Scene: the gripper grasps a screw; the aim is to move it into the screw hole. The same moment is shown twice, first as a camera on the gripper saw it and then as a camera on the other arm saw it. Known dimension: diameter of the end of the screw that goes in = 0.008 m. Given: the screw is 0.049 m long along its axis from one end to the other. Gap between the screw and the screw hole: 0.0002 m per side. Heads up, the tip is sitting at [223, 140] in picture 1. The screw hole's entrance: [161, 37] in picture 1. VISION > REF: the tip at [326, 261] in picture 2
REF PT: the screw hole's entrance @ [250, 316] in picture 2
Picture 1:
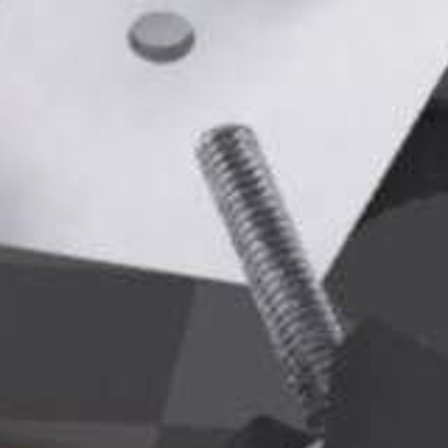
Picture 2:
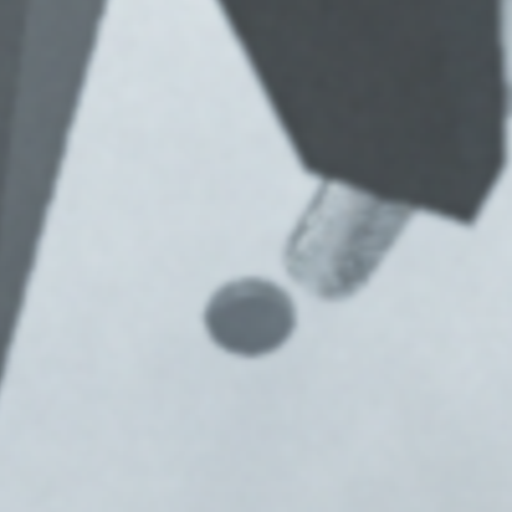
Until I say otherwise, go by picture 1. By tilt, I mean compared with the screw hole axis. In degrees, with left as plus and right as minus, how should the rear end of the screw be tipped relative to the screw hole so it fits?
+15°
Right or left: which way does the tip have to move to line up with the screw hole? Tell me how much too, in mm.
left, 6.4 mm
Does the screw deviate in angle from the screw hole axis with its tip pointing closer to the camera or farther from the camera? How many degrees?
closer, 11°
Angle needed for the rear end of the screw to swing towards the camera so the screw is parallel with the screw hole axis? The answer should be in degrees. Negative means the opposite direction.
11
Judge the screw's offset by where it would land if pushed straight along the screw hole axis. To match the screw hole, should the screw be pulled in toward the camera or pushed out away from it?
Pulled in
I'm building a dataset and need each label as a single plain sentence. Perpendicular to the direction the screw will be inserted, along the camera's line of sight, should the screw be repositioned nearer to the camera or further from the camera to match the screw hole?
It should be repositioned nearer to the camera.
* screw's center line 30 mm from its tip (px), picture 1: [312, 349]
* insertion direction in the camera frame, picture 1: [-0.15, -0.82, 0.56]
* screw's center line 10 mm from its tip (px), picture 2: [358, 211]
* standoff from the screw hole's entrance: 14.1 mm
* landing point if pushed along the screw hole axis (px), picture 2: [329, 349]
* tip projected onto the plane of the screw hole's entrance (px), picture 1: [215, 62]
